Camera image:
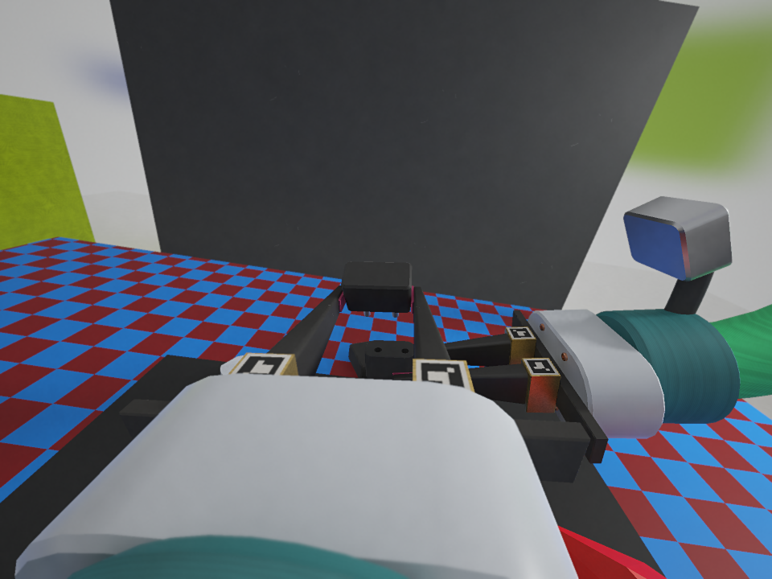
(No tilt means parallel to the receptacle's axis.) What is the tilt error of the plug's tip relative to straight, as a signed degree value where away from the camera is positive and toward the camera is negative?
+29.5°

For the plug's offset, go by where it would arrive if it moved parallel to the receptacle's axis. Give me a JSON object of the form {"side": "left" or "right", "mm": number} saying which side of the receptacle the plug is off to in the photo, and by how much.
{"side": "left", "mm": 6}

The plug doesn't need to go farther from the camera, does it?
No, it doesn't.

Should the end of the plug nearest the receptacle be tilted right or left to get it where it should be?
left

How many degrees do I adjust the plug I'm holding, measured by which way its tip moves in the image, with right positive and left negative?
-1.8°

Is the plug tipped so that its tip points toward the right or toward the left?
Its tip points toward the right.
